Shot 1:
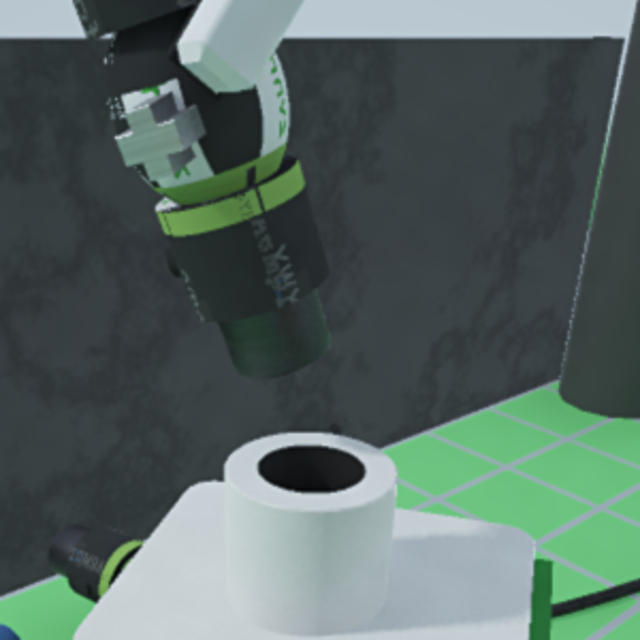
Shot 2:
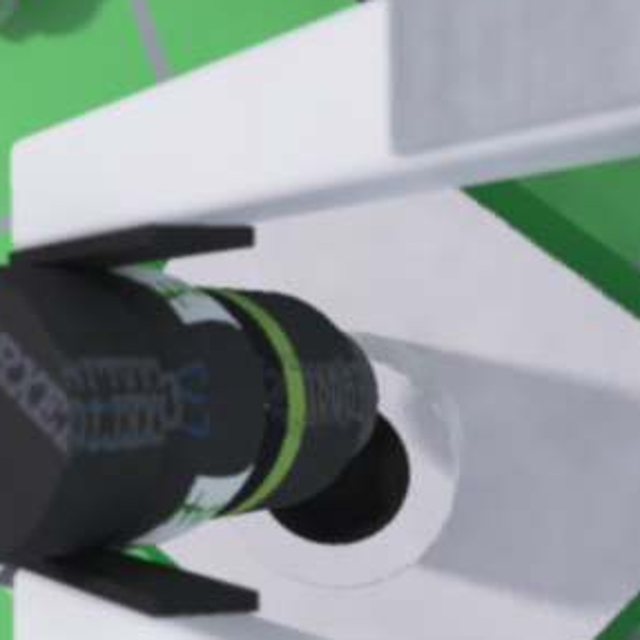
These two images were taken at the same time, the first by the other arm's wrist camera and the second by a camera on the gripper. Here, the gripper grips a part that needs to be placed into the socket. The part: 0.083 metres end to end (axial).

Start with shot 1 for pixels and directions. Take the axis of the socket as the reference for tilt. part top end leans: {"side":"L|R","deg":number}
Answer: {"side":"L","deg":19}
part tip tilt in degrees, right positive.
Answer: 19
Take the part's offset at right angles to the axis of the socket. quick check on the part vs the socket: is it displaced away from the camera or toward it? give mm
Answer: away from the camera, 12 mm
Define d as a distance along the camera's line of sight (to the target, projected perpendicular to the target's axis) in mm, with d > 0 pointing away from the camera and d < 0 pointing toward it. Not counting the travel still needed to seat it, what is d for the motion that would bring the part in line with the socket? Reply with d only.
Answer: -12
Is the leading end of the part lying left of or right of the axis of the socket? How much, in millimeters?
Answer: Left, 7 mm
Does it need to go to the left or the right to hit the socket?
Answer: right
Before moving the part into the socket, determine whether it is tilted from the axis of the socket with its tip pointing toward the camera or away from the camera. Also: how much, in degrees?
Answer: Away, 2°
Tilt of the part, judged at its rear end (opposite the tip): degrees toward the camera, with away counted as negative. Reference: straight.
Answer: 2°
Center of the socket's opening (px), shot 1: (311, 468)
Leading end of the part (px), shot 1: (283, 356)
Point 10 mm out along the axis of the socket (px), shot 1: (313, 424)
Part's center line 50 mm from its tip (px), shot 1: (200, 105)
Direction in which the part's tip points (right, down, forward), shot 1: [0.29, 0.80, 0.53]
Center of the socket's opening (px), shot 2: (330, 470)
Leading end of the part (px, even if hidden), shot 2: (307, 396)
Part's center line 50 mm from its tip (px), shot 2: (117, 406)
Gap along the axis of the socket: 20 mm
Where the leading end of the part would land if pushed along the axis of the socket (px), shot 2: (323, 379)
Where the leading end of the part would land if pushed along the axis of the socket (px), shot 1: (281, 442)
